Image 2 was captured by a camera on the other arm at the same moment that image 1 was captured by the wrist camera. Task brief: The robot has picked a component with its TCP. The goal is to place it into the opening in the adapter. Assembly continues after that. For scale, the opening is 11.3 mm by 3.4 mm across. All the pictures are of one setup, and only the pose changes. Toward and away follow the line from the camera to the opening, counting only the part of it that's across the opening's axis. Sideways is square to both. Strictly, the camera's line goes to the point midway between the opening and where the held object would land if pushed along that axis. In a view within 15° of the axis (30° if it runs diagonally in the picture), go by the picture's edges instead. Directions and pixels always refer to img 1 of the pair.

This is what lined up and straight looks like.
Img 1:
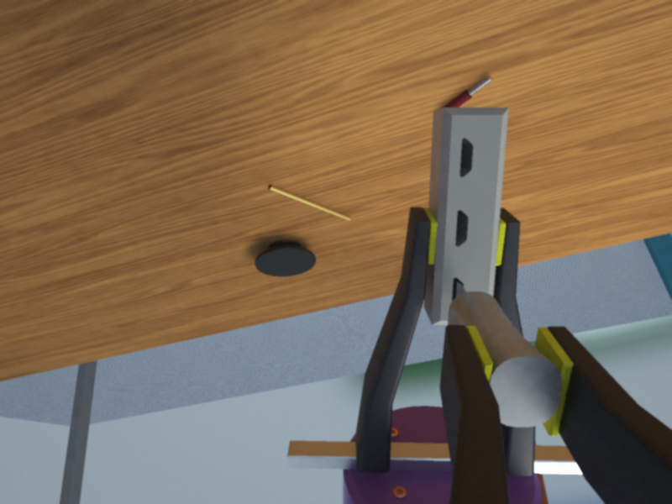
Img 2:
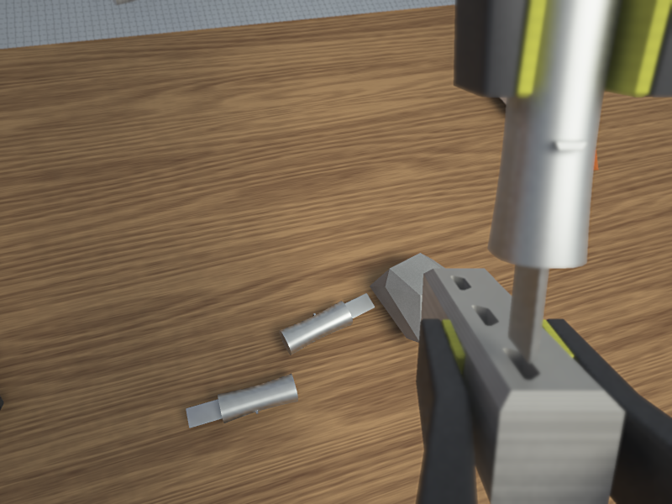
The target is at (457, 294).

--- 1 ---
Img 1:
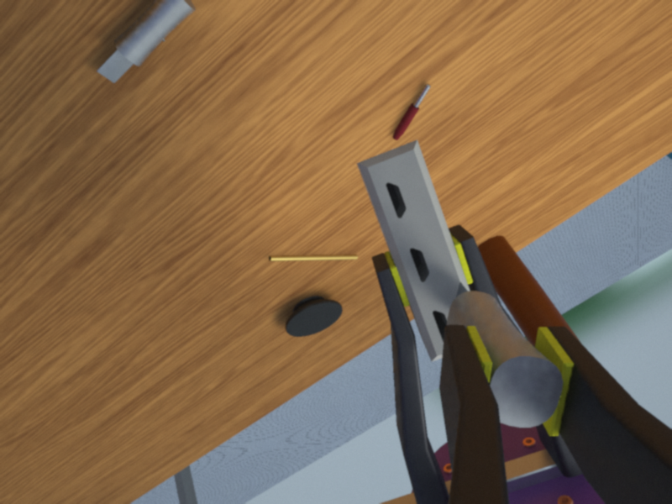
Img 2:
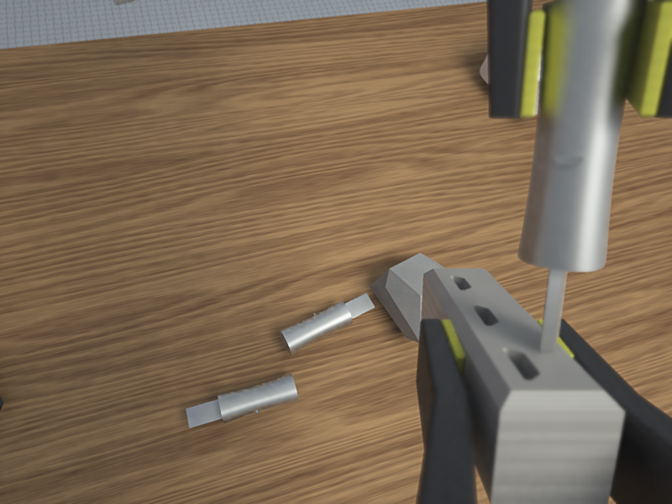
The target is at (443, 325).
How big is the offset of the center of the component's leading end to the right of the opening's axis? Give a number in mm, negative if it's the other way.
5
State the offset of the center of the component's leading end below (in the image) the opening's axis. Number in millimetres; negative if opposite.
-9
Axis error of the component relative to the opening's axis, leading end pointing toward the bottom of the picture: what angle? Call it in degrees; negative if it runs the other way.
-3
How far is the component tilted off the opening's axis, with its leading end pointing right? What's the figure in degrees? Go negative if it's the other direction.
0

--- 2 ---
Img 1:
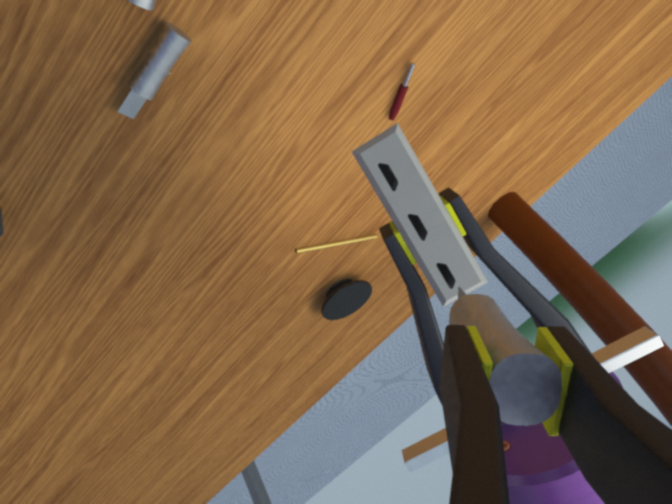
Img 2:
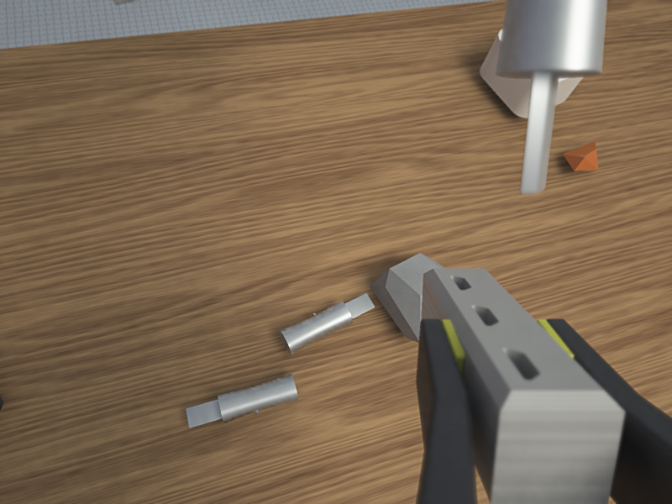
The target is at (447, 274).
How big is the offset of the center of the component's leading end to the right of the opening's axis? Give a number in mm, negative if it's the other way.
-1
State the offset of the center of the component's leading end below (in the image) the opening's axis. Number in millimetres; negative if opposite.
1
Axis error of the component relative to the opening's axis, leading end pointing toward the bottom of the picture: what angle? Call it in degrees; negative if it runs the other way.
0
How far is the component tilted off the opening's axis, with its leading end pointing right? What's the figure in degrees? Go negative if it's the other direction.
0

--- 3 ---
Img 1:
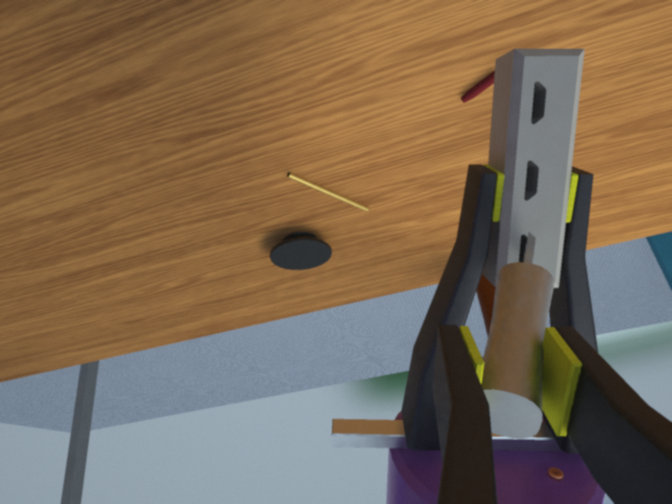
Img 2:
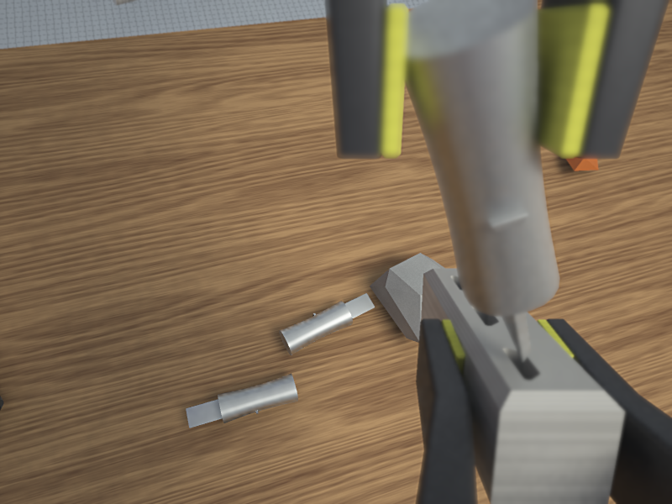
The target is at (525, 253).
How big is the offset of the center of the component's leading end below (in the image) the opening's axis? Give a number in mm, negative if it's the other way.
-2
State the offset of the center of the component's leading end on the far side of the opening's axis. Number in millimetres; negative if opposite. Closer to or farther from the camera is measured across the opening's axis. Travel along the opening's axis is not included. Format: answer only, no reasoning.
-1
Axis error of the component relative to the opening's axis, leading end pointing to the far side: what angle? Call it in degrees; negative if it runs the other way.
6
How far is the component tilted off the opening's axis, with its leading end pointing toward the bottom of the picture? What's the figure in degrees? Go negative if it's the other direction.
-34

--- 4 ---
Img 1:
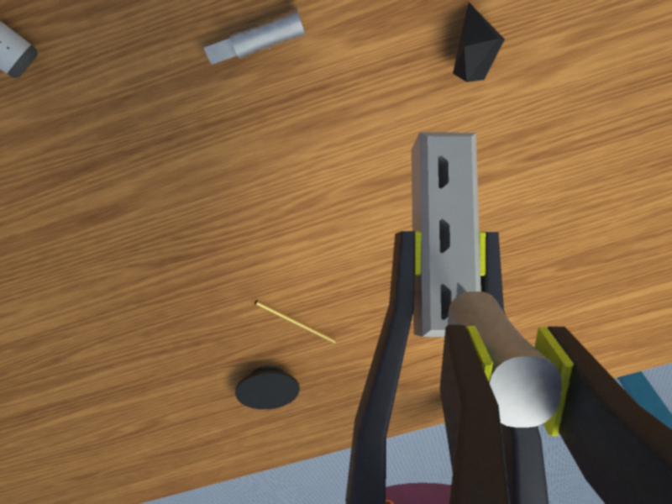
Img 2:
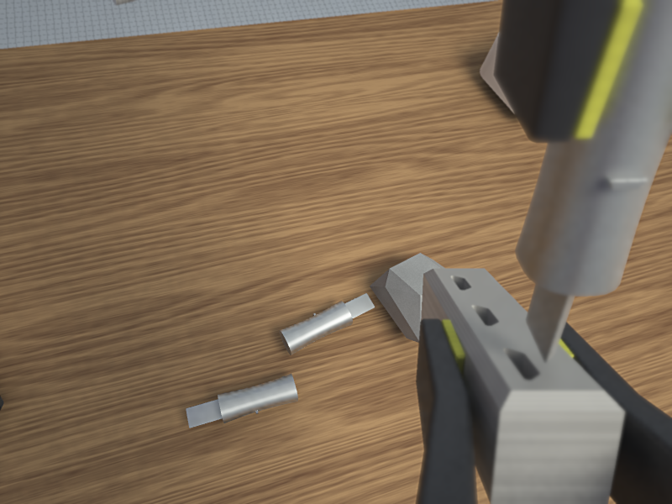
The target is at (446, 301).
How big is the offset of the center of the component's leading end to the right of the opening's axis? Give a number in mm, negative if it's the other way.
3
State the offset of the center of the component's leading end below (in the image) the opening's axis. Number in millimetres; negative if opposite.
-1
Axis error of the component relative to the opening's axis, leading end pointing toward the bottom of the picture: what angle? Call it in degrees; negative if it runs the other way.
-21
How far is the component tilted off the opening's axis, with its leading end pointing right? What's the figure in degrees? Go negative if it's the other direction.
2

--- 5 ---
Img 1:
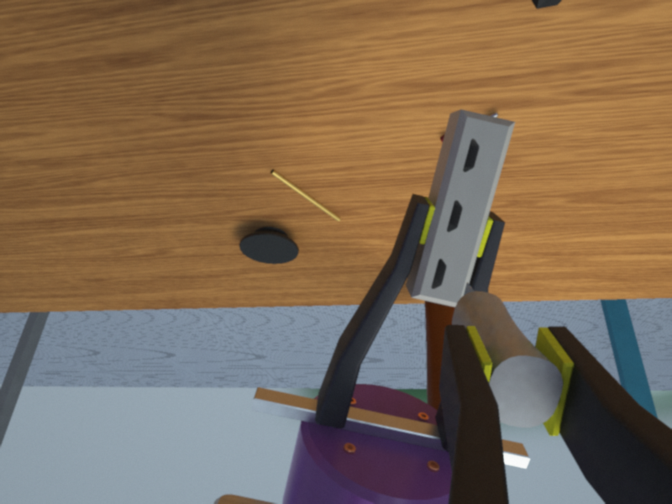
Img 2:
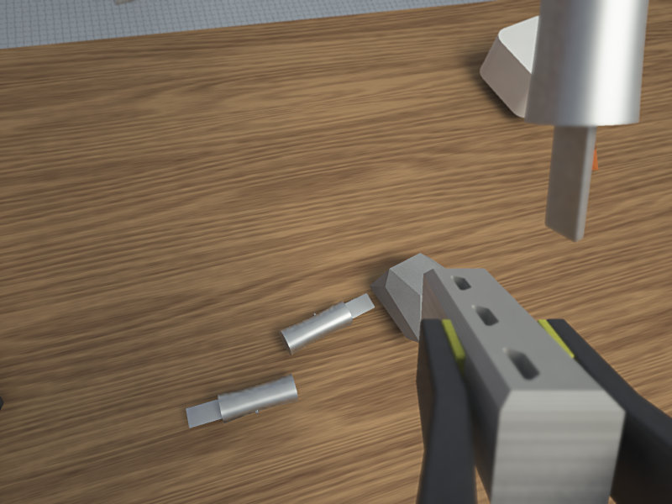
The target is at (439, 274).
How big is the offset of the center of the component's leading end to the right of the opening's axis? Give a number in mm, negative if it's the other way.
4
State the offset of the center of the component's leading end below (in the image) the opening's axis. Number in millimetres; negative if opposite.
2
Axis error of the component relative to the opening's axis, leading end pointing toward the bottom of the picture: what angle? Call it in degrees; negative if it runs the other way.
-2
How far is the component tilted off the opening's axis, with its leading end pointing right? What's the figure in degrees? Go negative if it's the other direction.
3
